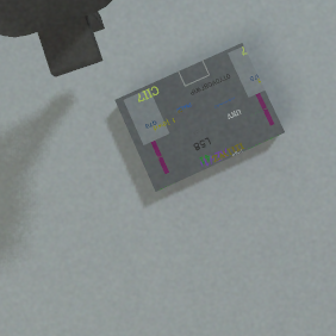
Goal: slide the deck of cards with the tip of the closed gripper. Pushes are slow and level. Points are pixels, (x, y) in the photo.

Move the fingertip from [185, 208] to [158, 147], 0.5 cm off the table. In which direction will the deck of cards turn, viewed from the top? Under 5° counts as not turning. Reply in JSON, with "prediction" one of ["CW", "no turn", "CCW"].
{"prediction": "CW"}
